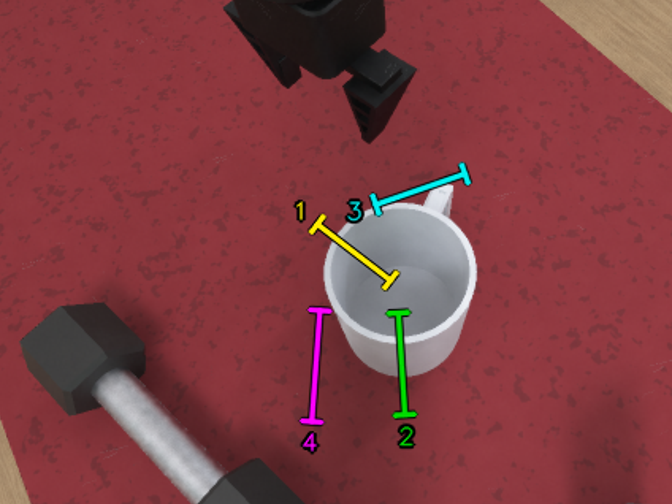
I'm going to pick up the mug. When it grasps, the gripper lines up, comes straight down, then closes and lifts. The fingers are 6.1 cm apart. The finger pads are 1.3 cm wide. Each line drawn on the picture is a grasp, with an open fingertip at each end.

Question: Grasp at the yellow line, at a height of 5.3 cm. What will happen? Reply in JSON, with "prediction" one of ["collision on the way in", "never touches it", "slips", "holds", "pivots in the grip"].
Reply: {"prediction": "holds"}
